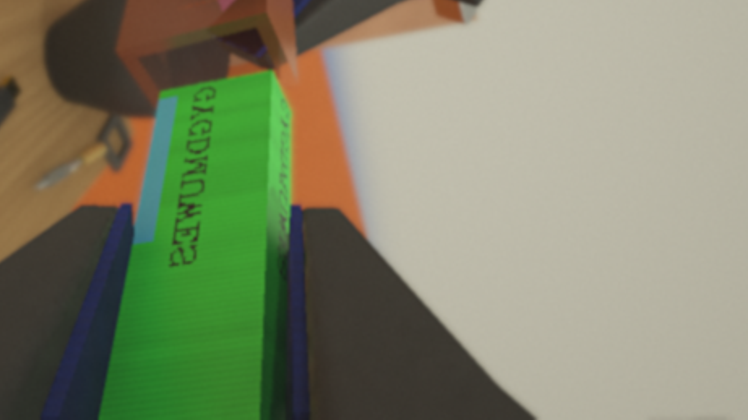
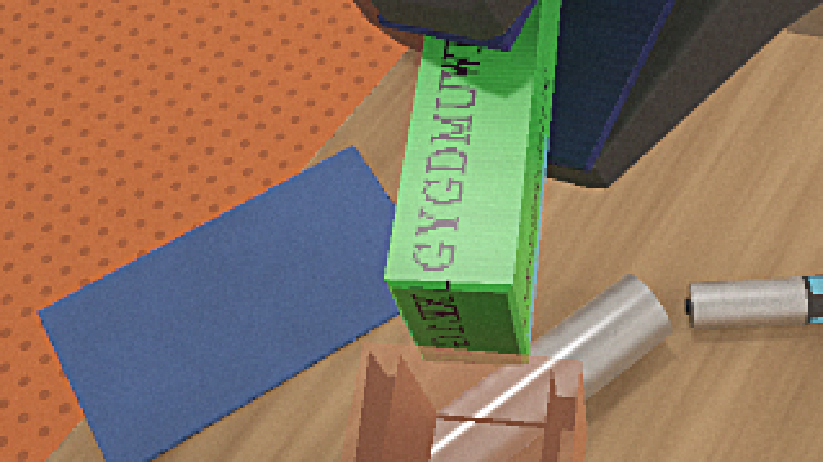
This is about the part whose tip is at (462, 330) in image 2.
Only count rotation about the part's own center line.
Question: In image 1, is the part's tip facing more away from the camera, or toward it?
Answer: away

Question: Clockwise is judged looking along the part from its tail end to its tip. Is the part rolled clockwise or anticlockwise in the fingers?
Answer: anticlockwise

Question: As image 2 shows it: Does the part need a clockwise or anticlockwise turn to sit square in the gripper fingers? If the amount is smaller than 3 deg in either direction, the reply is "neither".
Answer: anticlockwise
